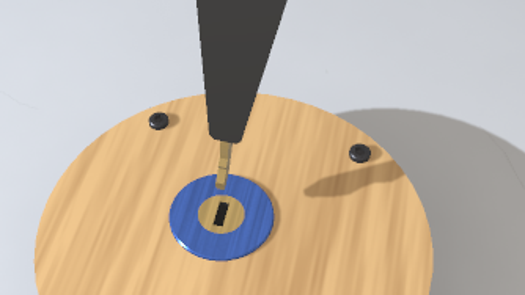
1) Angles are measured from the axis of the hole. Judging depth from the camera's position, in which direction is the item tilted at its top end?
Away from the camera's position
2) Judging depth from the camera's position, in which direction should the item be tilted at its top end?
Toward the camera's position
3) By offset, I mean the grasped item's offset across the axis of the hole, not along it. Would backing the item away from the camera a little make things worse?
Yes
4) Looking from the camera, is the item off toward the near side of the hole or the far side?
Far side
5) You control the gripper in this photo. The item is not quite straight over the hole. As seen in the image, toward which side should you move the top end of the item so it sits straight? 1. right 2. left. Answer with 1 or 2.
2
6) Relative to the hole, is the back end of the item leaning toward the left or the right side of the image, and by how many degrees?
Toward the right side, 8 degrees
